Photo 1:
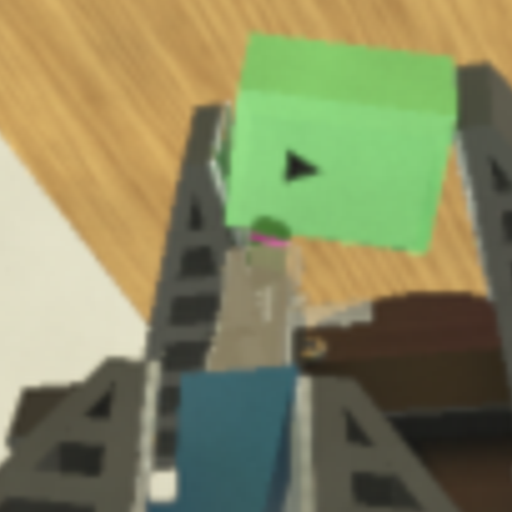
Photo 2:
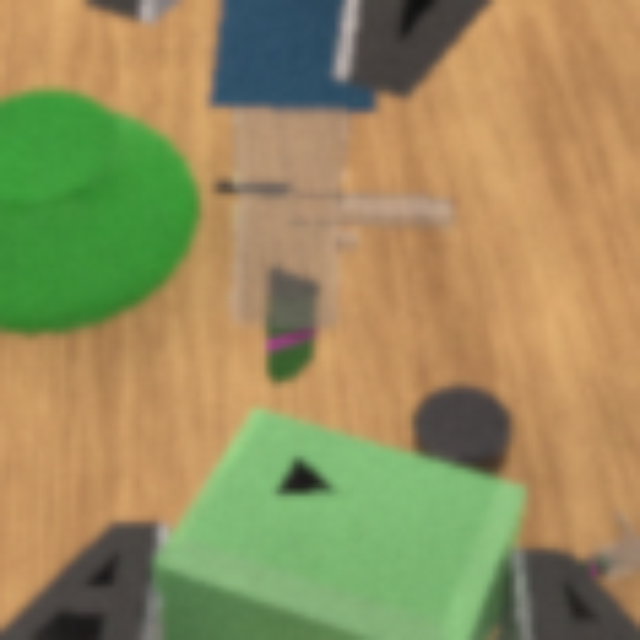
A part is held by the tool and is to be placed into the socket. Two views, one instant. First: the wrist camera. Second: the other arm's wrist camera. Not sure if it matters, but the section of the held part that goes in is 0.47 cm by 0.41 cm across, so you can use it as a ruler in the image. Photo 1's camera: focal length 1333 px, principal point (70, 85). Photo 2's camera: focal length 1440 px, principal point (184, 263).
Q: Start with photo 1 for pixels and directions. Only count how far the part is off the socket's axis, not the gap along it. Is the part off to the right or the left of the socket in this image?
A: The left

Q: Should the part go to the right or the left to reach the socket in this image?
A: The right

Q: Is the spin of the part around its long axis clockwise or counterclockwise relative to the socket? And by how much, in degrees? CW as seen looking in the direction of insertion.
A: Hard to tell from this view: probably between 5° counterclockwise and 38° counterclockwise. A closer look or another angle would help.

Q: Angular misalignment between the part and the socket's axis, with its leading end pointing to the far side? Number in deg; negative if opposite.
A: 0

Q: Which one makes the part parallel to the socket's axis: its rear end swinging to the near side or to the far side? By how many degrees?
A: 0°

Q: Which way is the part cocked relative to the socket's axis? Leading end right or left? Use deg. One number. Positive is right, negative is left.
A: 0
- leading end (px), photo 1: (270, 221)
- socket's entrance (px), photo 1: (298, 168)
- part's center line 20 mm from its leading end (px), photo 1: (253, 336)
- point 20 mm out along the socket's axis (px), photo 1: (285, 271)
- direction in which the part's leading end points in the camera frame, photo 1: [0.22, -0.55, 0.81]
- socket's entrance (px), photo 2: (303, 480)
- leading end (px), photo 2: (281, 377)
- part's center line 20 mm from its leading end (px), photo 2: (289, 180)
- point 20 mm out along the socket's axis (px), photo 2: (313, 303)
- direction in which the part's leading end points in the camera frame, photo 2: [0.01, 0.82, 0.58]
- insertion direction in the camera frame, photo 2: [0.00, 0.82, 0.58]
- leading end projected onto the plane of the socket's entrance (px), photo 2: (277, 473)
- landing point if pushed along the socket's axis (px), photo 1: (278, 166)
